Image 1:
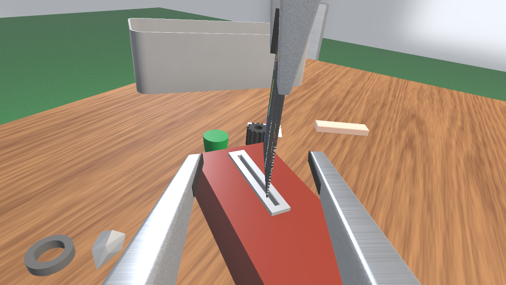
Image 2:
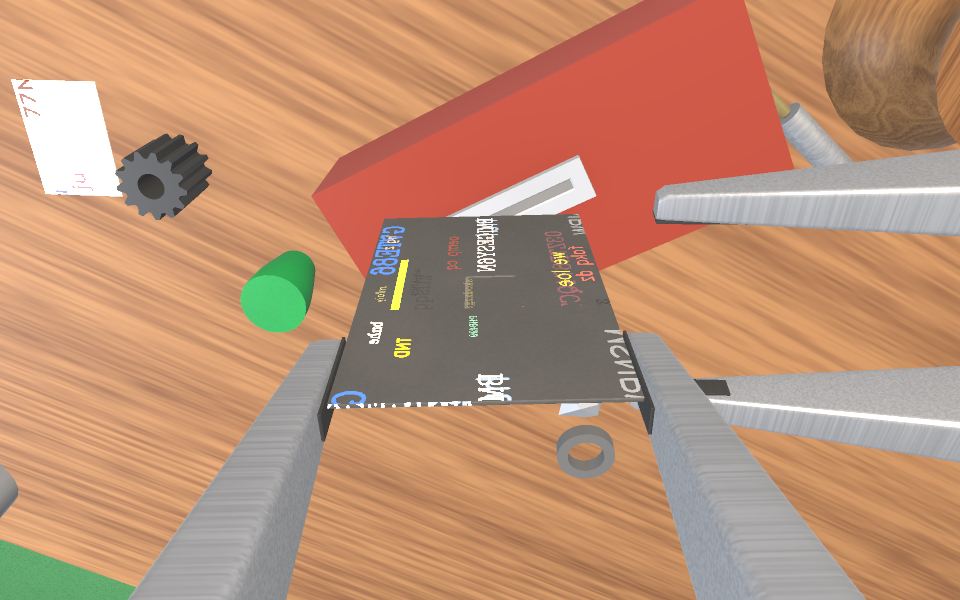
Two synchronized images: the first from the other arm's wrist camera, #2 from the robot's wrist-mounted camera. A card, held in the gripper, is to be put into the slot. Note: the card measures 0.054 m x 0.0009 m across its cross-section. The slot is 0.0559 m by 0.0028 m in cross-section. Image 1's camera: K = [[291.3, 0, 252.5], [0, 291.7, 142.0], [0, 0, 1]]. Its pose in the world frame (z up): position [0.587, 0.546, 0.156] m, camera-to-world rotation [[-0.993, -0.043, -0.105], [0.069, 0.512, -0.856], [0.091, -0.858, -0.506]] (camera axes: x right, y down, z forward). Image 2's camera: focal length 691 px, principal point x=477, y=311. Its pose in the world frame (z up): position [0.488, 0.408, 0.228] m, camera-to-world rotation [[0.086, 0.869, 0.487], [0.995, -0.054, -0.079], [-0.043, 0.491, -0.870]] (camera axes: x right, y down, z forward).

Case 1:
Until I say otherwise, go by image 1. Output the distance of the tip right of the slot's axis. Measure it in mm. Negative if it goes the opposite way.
5

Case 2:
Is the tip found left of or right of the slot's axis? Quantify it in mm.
Right, 5 mm

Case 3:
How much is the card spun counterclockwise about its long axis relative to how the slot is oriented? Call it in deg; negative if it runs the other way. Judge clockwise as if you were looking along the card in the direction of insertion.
-26

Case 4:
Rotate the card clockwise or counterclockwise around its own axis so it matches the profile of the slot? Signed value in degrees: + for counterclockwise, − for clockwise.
26

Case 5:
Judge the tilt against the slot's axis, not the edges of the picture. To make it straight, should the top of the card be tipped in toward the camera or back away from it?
It should be tipped 3 degrees back away from the camera.

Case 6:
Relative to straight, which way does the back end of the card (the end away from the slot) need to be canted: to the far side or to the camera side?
Far side

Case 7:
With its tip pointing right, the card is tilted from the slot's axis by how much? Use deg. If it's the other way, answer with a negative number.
-1

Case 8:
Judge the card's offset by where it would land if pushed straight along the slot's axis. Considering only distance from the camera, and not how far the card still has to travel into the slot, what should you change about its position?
Move it closer to the camera

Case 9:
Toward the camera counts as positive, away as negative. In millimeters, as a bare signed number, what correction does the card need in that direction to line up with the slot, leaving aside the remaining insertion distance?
1
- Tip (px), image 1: x=265, y=168
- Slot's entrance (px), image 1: x=255, y=176
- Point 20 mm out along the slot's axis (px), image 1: x=259, y=151
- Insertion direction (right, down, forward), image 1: [-0.09, 0.86, 0.51]
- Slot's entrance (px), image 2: x=483, y=224
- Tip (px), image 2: x=481, y=217
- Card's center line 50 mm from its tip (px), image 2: x=483, y=302
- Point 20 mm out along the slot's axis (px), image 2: x=480, y=253
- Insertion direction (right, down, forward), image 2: [0.04, -0.49, 0.87]
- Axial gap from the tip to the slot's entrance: 7 mm
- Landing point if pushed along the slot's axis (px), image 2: x=482, y=208
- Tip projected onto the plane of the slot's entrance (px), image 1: x=263, y=177

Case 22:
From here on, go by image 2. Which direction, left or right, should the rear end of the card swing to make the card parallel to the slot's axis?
Left

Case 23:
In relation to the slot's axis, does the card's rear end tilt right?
Yes
